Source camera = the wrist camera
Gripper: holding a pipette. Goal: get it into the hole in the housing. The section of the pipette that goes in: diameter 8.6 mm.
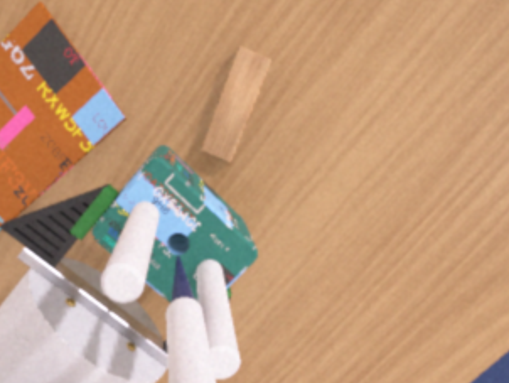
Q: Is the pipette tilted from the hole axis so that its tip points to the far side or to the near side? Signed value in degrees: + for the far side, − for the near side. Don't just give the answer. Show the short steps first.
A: If it were straight, the pipette would be seen about 19° from end-on
It's seen about 21° from end-on
Its tail end leans 21 - 19 = 2° to the far side, so its tip points to the near side
Answer: -2
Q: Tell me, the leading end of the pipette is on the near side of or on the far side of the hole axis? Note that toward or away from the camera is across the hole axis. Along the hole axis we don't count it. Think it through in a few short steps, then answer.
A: Tip at (178, 257), hole at (178, 244)
Gap along the axis ≈ 10.6 mm
Pushed straight in, it lands at (178, 249)
Its miss has a component of 5.4 px to the far side
Scale that way ≈ 2.32 px/mm
Offset = 5.4 / 2.32 = 2.3 mm
Answer: Far side
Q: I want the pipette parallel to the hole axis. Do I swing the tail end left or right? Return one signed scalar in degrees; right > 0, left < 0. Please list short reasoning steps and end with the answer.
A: Tip at (178, 257)
50 mm back along its center line: (184, 317)
If it were straight, that would be at (175, 312)
The difference has a component of 9.7 px right
At about 3.36 px/mm, that's 9.7 / 3.36 = 2.9 mm
Its tail end leans asin(2.9 / 50) = 3° that way, so its tip points left
Answer: -3
